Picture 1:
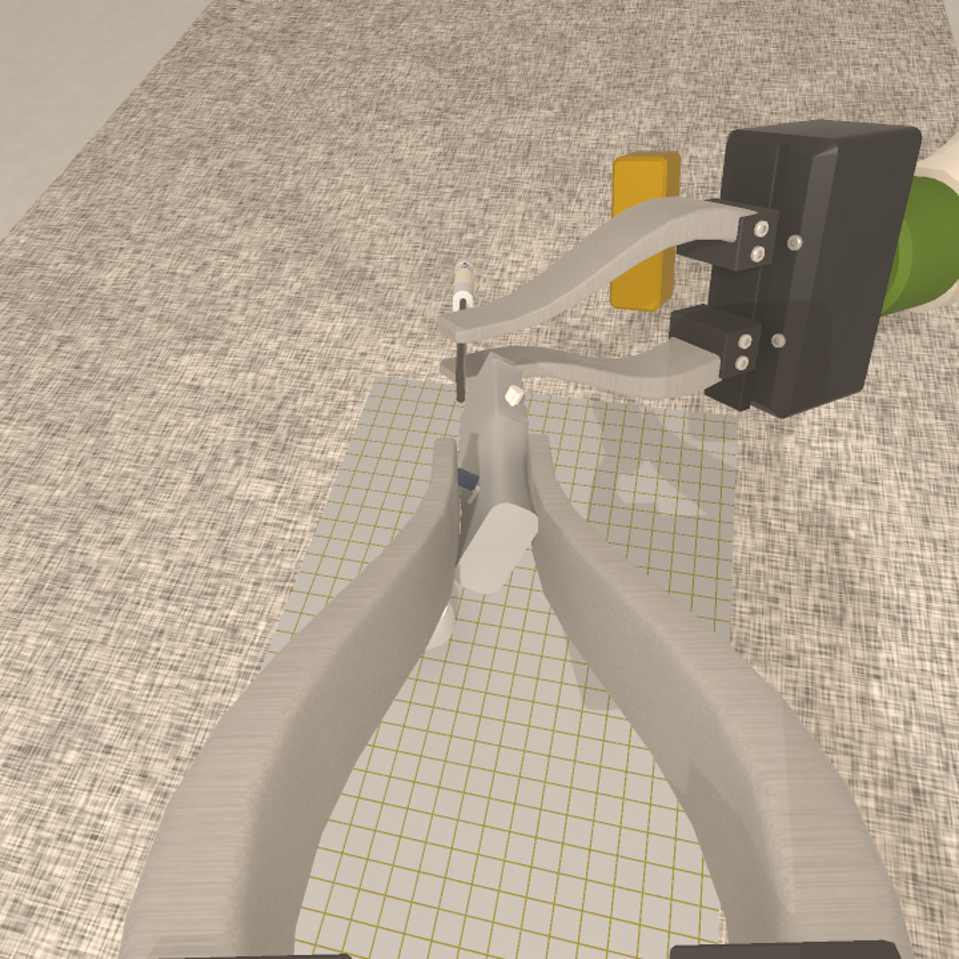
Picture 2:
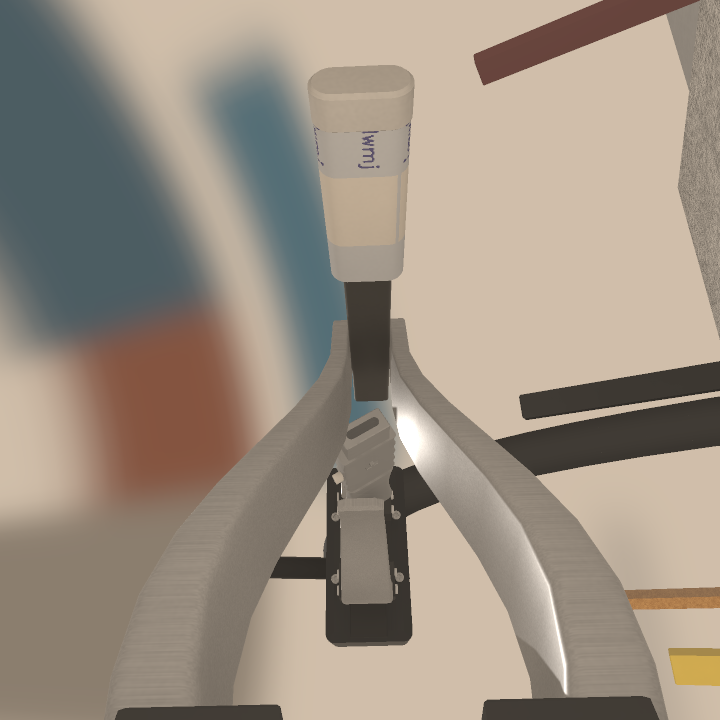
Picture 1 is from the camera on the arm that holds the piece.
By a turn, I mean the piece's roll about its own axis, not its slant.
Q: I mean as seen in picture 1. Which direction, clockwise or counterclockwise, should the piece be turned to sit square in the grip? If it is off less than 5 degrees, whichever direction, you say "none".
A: Counterclockwise

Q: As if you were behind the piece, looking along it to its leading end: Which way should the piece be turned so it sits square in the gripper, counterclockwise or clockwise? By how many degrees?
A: Counterclockwise, 29 degrees

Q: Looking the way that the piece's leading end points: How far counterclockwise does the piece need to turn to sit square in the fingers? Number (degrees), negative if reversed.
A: +29

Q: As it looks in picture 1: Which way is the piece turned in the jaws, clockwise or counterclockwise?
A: Clockwise
